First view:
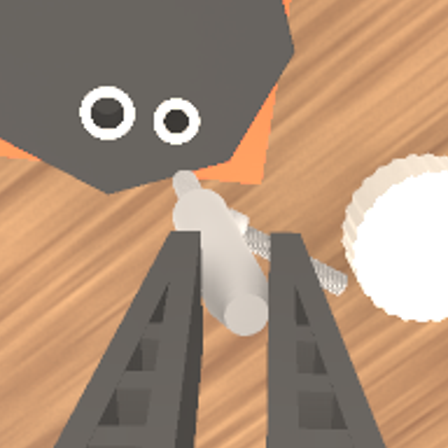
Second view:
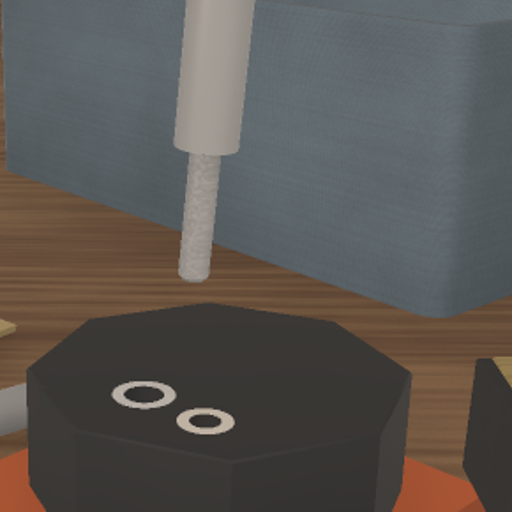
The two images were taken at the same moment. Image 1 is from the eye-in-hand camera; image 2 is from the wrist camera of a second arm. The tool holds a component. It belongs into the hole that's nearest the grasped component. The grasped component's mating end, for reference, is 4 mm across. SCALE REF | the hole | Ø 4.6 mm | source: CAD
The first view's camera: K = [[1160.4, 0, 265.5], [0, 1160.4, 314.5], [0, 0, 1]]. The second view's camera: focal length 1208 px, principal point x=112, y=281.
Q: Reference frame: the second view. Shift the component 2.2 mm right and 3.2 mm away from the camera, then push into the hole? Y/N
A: No. Swing the component's rear end 4° left, pivoting on its tip. Then make that move, and slide it straight in.
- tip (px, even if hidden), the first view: x=184, y=180
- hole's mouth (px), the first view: x=176, y=121
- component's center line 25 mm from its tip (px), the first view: x=207, y=230
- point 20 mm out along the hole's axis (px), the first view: x=183, y=153
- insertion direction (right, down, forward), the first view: [-0.13, -0.41, 0.90]
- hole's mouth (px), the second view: x=205, y=421
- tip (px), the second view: x=193, y=278
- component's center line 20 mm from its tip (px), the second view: x=207, y=131
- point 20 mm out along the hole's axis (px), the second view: x=209, y=287
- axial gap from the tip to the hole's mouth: 22.3 mm
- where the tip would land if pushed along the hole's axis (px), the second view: x=189, y=430
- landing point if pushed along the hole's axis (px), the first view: x=176, y=142
